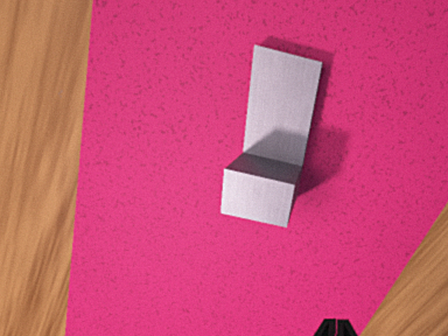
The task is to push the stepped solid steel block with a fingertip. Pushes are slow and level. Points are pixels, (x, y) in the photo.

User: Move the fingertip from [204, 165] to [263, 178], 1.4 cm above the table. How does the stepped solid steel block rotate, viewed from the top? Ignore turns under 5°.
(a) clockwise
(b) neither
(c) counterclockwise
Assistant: c

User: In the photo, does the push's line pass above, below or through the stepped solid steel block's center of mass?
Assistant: Below it
